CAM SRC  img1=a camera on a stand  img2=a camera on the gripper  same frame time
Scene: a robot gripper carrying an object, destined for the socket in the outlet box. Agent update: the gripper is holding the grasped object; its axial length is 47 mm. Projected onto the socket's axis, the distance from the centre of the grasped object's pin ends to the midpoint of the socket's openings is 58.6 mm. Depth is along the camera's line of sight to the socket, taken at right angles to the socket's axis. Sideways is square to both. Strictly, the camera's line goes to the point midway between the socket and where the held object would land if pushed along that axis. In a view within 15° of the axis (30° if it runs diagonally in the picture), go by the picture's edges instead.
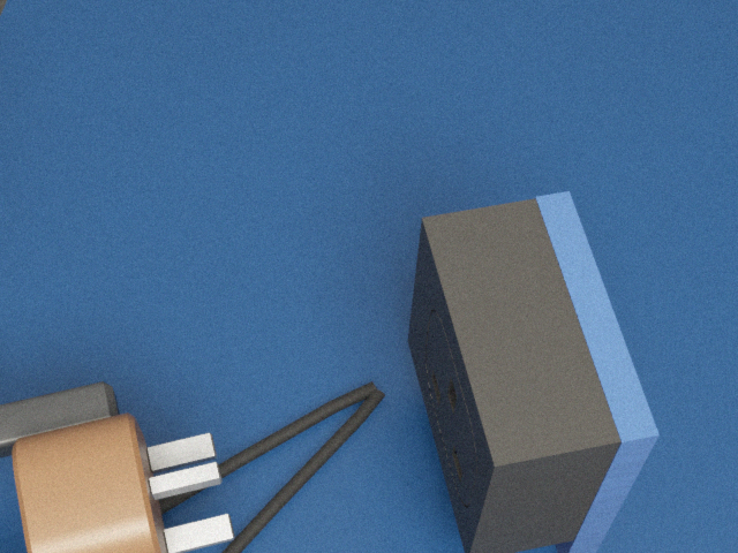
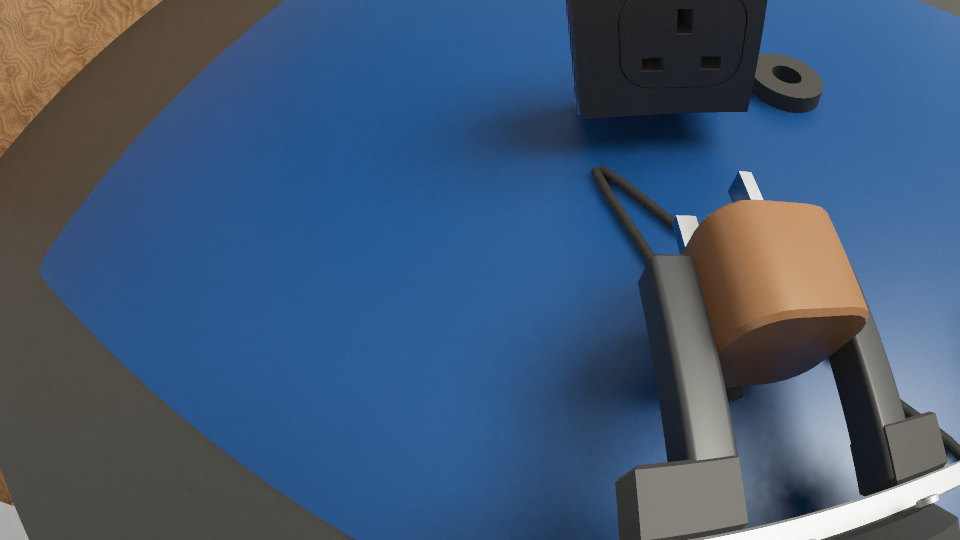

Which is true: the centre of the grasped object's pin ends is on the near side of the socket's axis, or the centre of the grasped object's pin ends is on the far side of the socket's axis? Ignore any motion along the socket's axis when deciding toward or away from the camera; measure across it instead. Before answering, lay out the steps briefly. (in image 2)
Image 2: tip at (728, 198), socket at (683, 40)
Image 1: tip at (221, 478), socket at (449, 408)
Let g be the gap along the axis, d the offset away from image 2's camera, and s the offset to the right in image 2
s ≈ -7.0 mm
In image 2 it looks 44.1 mm out along the axis: 0.55 g + 0.84 d + 0.03 s = 44.1
In image 1 it looks 60.3 mm out along the axis: 0.98 g + 0.12 d - 0.14 s = 60.3
Solving: g = 58.8 mm, d = 14.3 mm
=> Far side

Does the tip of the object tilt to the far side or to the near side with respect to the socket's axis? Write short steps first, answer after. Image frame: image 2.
If it were straight, the object would be seen about 52° from end-on
It's seen about 54° from end-on
Its back end leans 54 - 52 = 2° to the far side, so its tip points to the near side
=> Near side

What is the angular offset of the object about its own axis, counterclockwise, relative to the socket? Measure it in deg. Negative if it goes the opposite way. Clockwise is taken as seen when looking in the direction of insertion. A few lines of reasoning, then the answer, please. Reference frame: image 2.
Across its tip, its midline runs from (684, 196) to (769, 201)
Matched to the socket, that would run from (681, 202) to (772, 195)
So it's rolled about 11° clockwise
=> -11

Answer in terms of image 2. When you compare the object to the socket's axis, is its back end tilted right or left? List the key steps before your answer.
Tip at (728, 198)
30 mm back along its center line: (760, 291)
If it were straight, that would be at (757, 291)
The difference has a component of 3.5 px right
At about 3.9 px/mm, that's 3.5 / 3.9 = 0.9 mm
Its back end leans asin(0.9 / 30) = 2° that way, so its tip points left
=> Right
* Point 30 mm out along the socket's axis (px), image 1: (332, 430)
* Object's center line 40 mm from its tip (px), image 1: (64, 516)
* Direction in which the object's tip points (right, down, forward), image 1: [0.97, -0.22, 0.14]
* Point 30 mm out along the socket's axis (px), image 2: (709, 90)
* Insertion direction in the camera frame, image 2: [0.05, -0.83, 0.55]
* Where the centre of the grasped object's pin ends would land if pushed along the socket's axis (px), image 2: (681, 78)
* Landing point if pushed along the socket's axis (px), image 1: (444, 435)

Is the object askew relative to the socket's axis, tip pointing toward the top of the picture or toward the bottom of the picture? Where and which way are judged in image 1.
Up

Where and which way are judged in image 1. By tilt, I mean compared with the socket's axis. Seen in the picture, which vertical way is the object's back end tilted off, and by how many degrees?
Down, 3°
